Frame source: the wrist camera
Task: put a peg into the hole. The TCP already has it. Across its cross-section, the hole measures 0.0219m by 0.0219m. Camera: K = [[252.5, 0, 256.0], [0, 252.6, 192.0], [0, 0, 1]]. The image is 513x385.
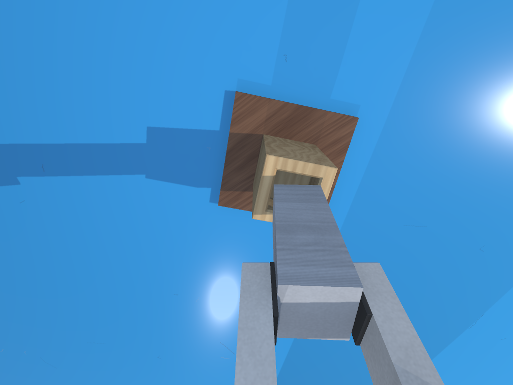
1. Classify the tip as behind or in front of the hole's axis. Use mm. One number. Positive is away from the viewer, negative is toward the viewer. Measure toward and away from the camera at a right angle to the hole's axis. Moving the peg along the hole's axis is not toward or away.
+0.8

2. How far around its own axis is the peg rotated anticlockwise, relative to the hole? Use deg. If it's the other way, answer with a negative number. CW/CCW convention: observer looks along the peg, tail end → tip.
+11

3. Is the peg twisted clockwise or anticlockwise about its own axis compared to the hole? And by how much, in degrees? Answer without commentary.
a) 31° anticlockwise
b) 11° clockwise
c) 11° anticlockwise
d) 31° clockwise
c
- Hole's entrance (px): (293,195)
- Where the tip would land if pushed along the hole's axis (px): (292,196)
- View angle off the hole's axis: 25°
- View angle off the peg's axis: 31°
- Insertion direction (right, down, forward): [0.00, -0.40, 0.92]
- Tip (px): (295,204)
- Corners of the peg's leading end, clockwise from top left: (273,184), (320,185), (315,224), (272,223)
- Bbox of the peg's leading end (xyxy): [272, 184, 320, 224]

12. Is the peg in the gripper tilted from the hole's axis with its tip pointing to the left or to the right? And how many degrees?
Right, 4°
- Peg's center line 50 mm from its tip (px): (311,290)
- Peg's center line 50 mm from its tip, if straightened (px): (319,281)

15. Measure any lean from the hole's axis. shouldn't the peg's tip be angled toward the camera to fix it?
no

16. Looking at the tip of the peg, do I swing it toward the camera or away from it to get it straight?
Away
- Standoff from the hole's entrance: 9.6 mm
